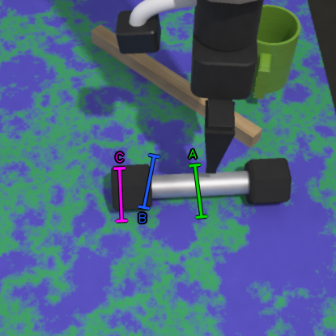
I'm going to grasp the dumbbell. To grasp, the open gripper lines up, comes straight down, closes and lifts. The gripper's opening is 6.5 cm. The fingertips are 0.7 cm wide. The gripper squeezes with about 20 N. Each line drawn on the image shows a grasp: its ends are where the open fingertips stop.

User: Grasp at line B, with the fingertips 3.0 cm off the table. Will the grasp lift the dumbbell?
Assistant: No
